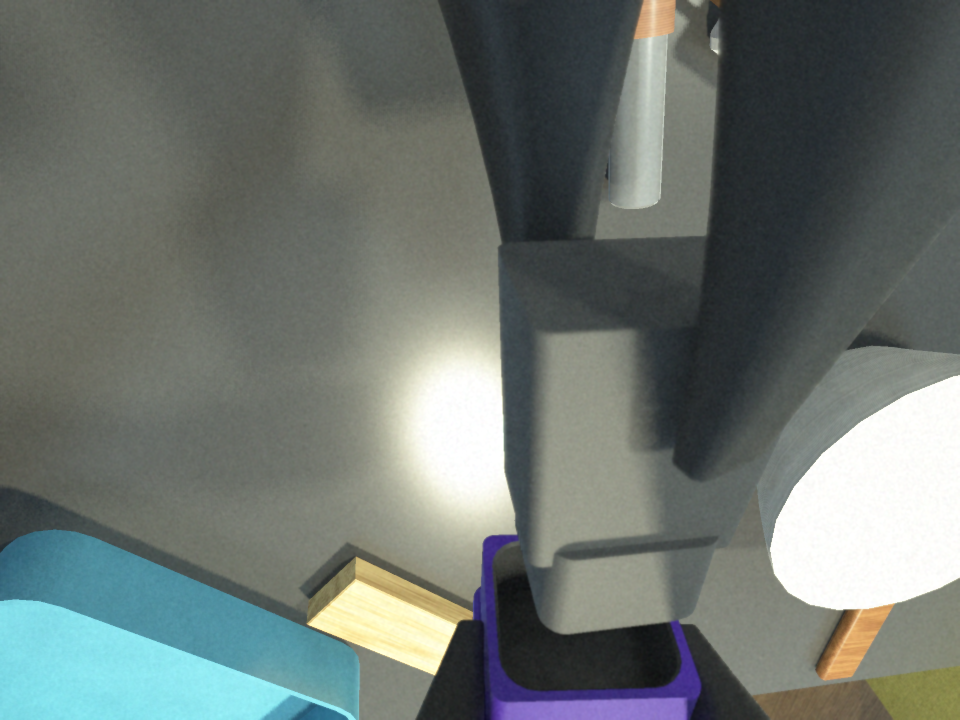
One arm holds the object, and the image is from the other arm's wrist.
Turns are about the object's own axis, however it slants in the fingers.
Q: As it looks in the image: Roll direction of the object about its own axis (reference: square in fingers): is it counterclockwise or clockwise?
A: clockwise
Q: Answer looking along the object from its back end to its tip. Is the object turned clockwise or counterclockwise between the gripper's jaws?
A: clockwise
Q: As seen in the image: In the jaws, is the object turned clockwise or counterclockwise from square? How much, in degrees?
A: 20° clockwise
